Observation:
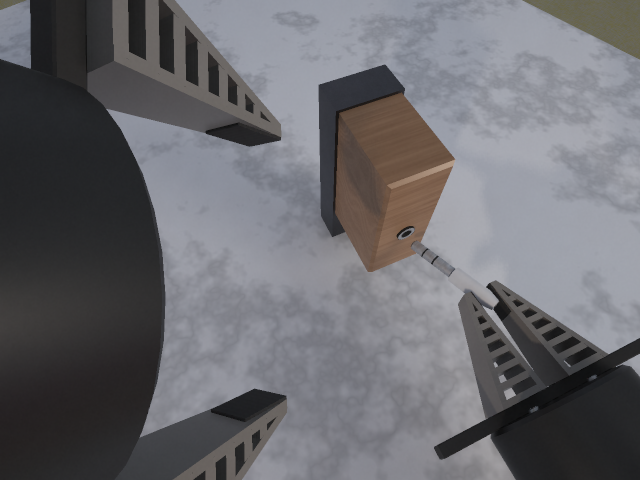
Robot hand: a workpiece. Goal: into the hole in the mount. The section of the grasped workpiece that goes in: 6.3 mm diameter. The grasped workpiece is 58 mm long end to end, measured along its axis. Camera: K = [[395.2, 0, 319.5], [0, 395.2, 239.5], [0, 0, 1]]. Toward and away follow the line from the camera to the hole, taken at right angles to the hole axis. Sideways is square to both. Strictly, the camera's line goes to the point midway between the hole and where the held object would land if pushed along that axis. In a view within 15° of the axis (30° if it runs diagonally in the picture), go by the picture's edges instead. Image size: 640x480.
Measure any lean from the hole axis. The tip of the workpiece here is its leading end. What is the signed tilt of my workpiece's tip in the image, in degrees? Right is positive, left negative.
-19°
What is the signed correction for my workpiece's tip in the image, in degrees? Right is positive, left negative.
19°
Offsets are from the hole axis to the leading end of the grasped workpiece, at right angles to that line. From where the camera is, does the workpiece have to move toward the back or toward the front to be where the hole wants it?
front
